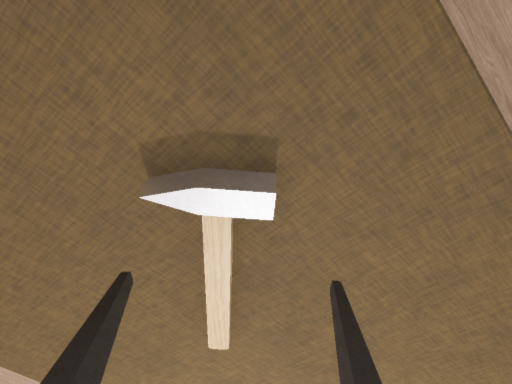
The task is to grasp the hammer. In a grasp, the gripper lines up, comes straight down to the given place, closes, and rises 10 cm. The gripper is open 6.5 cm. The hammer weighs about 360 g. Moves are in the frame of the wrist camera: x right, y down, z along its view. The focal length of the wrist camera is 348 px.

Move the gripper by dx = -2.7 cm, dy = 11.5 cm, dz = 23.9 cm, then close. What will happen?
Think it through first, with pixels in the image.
Open fingertips: [189, 332] and [253, 335]
Their height above the table: 1.3 cm
Way in: clear.
The fingers overlap it by 0.4 cm from their tips.
Width at the pads: 2.1 cm
Once gripped, the pads press on it head-on.
Weight: about 360 g
Center of mass: [221, 206], 16.7 cm horizontally from the middle of where it's gripped
That's more twist than the pads can resist.
Answer: It swings in the fingers, since they grip too far from its center of mass.
